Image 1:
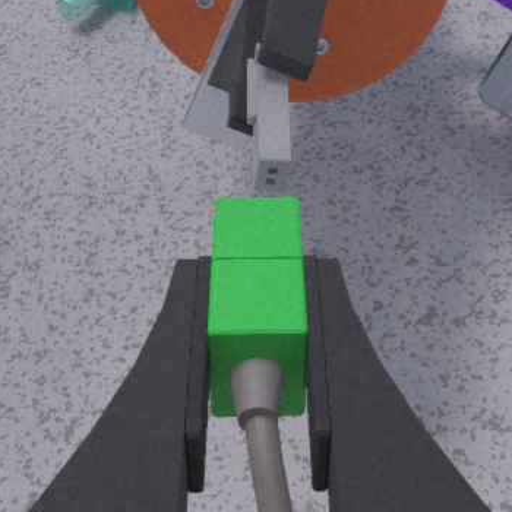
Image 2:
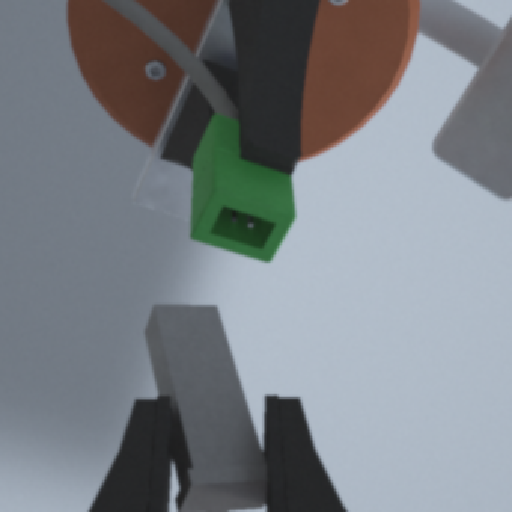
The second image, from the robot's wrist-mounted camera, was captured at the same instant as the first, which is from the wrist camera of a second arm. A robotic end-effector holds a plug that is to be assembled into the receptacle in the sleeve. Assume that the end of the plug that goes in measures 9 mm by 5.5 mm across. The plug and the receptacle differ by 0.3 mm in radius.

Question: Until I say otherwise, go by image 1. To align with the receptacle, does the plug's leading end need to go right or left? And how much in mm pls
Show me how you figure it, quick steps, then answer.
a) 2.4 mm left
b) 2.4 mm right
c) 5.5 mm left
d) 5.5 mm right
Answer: Leading end at (271, 176), receptacle at (257, 237)
Gap along the axis ≈ 27.8 mm
Pushed straight in, it lands at (274, 294)
Its miss has a component of 16.7 px right
Scale that way ≈ 7.0 px/mm
Offset = 16.7 / 7.0 = 2.4 mm
Final answer: a

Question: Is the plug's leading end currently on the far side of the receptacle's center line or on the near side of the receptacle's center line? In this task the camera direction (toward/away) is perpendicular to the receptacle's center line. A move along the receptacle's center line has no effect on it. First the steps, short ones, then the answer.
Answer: Image 1: leading end at (271, 176), receptacle at (257, 237)
Image 2: leading end at (180, 317), receptacle at (242, 228)
Let g be the gap along the axis, d the offset away from image 1's camera, and s the offset to the right in image 1
s ≈ 2.4 mm
In image 1 it looks 10.3 mm out along the axis: 0.67 g - 0.75 d + 0.01 s = 10.3
In image 2 it looks -8.9 mm across the axis (right is positive): -0.9 d + 0.43 s = -8.9
Solving: g = 27.7 mm, d = 11.0 mm
Final answer: far side

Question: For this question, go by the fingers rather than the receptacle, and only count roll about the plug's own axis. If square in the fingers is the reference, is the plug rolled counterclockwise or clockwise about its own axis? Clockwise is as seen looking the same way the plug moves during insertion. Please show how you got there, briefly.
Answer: Across its leading end, its midline runs from (255, 175) to (287, 177)
Square in the fingers, that would run from (257, 172) to (286, 180)
So it's rolled about 16° clockwise
Final answer: clockwise

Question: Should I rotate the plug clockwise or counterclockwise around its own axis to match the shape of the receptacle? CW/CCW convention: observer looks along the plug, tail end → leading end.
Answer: clockwise

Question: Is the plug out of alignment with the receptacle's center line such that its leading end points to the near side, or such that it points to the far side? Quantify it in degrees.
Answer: far side, 15°

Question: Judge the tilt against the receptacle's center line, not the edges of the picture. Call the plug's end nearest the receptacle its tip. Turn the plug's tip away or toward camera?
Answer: toward
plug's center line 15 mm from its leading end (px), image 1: (270, 111)
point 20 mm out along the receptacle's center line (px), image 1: (257, 152)
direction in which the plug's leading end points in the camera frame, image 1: [0.02, 0.72, -0.70]
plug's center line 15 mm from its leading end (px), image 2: (204, 407)
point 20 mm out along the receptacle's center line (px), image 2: (245, 312)
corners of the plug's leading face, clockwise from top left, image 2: (153, 302), (216, 303), (205, 330), (143, 330)
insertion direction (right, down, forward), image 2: [-0.03, -0.57, 0.82]
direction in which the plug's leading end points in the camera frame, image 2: [-0.26, -0.64, 0.73]
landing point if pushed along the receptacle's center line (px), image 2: (186, 196)

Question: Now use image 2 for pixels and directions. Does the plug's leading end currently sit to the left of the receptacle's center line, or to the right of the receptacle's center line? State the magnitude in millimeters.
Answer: left, 9.3 mm

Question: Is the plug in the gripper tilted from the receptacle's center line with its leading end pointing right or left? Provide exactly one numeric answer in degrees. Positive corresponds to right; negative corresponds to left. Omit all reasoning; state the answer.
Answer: -13

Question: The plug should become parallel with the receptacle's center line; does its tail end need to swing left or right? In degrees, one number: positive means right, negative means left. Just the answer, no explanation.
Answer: -13
